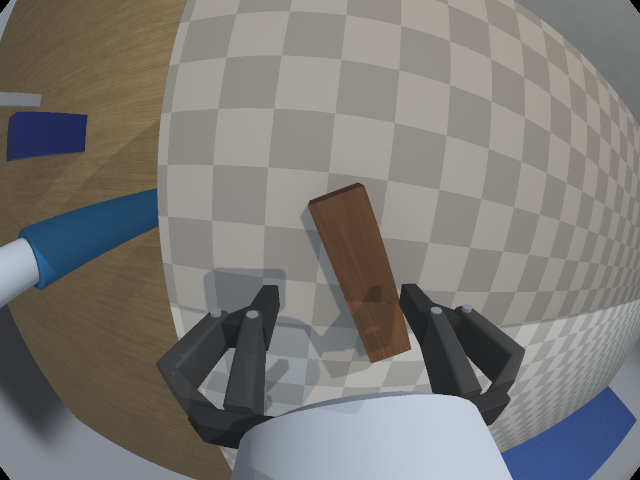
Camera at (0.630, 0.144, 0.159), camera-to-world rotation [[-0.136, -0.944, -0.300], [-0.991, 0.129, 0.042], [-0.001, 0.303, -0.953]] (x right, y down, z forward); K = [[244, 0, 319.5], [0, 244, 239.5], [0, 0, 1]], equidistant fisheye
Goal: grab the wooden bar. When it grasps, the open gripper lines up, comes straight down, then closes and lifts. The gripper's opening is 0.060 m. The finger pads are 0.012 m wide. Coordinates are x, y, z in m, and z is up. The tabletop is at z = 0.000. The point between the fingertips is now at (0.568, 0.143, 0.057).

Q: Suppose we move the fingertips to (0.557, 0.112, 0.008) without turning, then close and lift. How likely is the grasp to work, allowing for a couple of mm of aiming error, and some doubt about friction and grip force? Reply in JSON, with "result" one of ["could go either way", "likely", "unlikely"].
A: {"result": "unlikely"}

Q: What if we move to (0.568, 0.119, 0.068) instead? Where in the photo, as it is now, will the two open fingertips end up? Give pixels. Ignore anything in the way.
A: (328, 303) and (451, 296)

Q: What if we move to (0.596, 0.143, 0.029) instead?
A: (277, 228) and (384, 228)

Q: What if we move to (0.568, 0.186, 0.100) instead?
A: (163, 354) and (310, 372)
